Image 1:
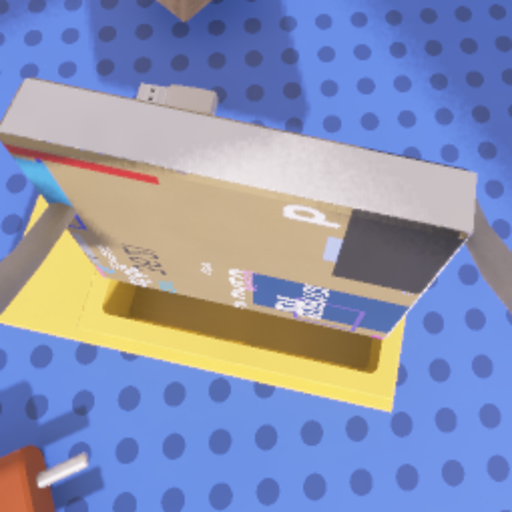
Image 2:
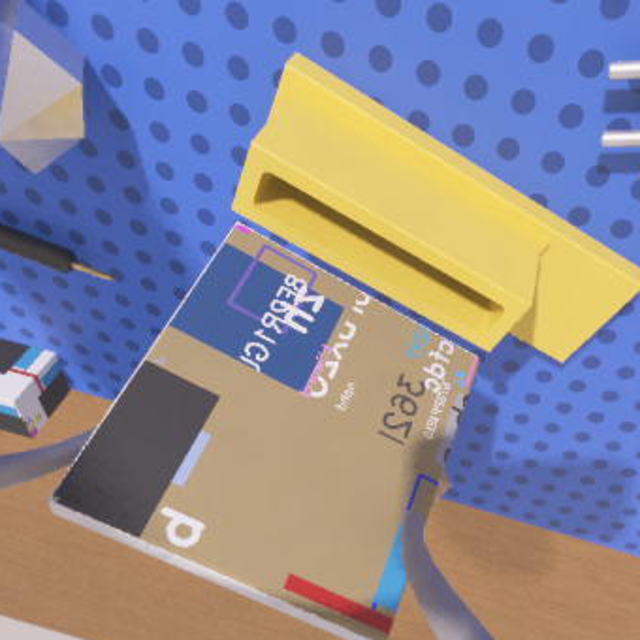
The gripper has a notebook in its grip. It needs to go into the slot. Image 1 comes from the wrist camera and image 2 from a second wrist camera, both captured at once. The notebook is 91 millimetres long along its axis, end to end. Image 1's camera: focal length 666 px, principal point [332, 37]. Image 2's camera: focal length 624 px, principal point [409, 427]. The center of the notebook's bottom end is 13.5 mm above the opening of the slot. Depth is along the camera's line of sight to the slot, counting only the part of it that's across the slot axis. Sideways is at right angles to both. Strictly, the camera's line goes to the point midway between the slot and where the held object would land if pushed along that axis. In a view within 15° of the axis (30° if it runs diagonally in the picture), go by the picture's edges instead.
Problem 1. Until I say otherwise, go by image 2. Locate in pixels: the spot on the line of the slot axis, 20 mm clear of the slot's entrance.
[365, 298]

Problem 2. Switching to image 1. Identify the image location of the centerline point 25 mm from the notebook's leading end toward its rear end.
[245, 260]

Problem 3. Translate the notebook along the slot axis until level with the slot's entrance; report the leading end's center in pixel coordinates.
[251, 289]

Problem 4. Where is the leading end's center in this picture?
[247, 285]

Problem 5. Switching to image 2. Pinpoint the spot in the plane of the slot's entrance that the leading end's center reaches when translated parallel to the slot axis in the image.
[370, 276]

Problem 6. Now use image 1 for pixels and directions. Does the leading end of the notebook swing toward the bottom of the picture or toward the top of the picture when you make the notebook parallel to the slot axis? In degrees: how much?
10° up

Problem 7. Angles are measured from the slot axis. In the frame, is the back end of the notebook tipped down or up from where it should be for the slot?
up

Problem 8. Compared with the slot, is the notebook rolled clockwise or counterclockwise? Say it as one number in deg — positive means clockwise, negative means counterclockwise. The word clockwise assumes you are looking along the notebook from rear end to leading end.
0

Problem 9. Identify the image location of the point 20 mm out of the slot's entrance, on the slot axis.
[236, 316]

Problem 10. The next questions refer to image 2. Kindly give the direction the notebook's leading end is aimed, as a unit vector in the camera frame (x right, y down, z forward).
[0.31, -0.81, 0.49]

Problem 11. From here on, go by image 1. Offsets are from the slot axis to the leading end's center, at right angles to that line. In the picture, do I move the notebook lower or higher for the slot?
Move it lower in the picture.

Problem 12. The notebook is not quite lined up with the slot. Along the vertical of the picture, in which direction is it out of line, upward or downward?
Upward

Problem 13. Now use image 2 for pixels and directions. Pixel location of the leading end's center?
[359, 302]

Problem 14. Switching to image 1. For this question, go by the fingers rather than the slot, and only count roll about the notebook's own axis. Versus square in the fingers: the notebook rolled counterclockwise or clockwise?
clockwise

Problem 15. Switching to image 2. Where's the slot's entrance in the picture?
[382, 258]

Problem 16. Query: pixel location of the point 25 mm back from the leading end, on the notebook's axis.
[328, 365]

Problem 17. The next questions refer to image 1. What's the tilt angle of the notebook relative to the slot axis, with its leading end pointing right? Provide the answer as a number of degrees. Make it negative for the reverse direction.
-3

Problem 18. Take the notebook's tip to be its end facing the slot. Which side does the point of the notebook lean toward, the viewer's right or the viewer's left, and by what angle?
The viewer's left, 3°

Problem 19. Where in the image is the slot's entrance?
[242, 318]

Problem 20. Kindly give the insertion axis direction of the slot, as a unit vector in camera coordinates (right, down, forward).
[-0.04, 0.41, 0.91]

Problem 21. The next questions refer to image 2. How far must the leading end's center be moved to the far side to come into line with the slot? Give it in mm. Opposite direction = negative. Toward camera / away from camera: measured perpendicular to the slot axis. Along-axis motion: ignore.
-8.3

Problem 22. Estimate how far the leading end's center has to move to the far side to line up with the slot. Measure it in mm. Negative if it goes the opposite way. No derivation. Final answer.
-8.3
